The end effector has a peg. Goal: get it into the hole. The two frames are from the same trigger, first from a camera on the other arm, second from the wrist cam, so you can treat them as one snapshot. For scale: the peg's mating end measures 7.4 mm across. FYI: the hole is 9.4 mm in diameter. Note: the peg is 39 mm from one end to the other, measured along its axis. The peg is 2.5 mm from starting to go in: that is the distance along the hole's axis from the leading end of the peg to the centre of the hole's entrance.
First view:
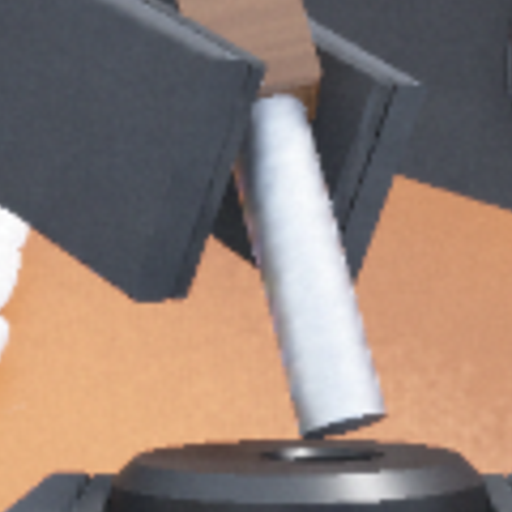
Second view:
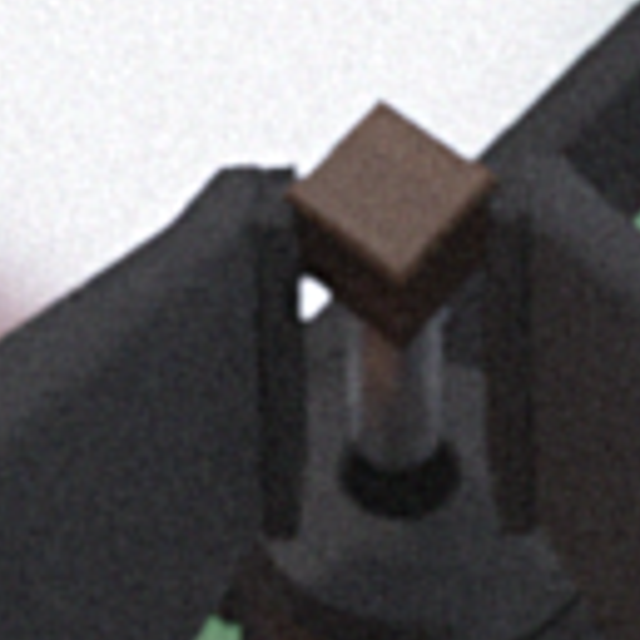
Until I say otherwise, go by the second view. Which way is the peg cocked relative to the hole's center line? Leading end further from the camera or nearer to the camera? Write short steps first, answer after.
Leading end at [396, 425]
30 mm back along its center line: [392, 249]
If it were straight, that would be at [394, 137]
The difference has a component of 92.0 px nearer to the camera
At about 8.79 px/mm, that's 92.0 / 8.79 = 10.5 mm
Its tail end leans asin(10.5 / 30) = 20° that way, so its leading end points further from the camera
Answer: Further

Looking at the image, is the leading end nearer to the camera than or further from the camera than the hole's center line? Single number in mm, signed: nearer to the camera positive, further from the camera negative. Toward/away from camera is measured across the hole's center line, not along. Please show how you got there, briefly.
The second view: leading end at [396, 425], hole at [398, 469]
The first view: leading end at [344, 426], hole at [322, 455]
Let g be the gap along the axis, d the offset away from the second view's camera, and s the offset to the right in the second view
s ≈ -0.1 mm
In the second view it looks 3.5 mm out along the axis: 0.68 g + 0.73 d = 3.5
In the first view it looks 2.3 mm out along the axis: 0.99 g - 0.08 d - 0.08 s = 2.3
Solving: g = 2.5 mm, d = 2.5 mm
Answer: -2.5
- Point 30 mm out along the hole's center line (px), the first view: [319, 96]
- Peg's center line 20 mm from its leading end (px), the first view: [285, 202]
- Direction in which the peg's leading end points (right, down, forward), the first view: [0.25, 0.91, -0.34]
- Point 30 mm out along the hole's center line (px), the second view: [396, 184]
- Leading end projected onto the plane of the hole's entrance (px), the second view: [396, 446]
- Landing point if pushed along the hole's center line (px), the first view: [344, 457]

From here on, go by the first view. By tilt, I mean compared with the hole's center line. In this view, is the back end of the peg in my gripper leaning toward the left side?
Yes

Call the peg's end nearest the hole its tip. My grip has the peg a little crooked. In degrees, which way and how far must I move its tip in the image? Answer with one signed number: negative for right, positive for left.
14°
